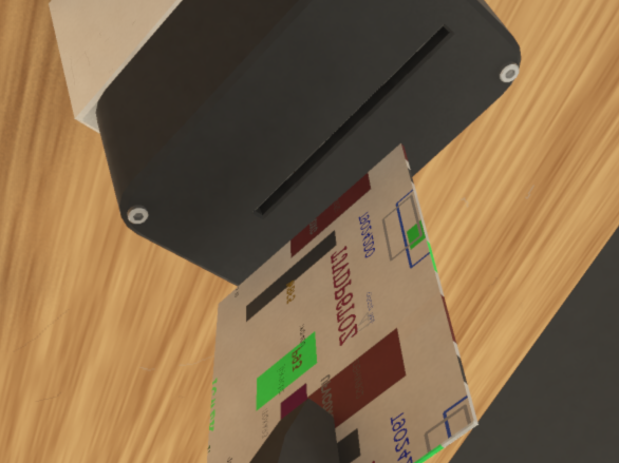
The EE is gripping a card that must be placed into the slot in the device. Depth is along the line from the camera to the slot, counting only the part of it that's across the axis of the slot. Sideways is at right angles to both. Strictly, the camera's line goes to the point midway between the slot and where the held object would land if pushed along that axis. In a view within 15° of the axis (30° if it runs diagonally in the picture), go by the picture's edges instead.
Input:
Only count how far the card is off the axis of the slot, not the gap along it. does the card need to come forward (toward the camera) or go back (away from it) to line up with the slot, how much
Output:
forward, 8.9 mm
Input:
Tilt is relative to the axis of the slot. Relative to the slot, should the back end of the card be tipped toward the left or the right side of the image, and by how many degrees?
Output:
Toward the right side, 9 degrees
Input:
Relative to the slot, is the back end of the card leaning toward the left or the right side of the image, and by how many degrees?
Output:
Toward the left side, 9 degrees
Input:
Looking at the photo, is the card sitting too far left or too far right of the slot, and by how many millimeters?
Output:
Too far left, 17.2 mm
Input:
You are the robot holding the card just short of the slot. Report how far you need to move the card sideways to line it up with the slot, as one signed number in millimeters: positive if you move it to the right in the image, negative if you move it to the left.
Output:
+17.2 mm
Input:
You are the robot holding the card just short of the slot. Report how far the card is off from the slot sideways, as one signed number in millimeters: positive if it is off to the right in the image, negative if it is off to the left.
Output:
-17.2 mm
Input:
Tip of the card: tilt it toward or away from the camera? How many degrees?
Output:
Toward, 17°
